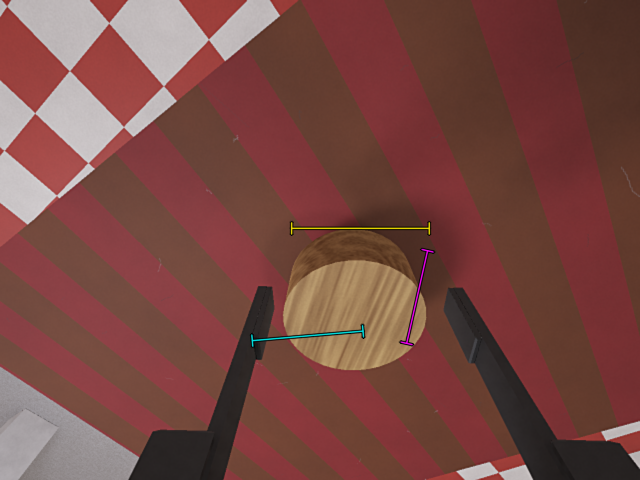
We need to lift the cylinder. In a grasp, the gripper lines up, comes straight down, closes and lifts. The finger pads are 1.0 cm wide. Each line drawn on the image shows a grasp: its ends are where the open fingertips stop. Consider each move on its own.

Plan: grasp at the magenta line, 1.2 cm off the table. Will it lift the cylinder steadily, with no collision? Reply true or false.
false

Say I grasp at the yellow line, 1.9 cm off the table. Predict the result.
The fingers miss it, and close on air.
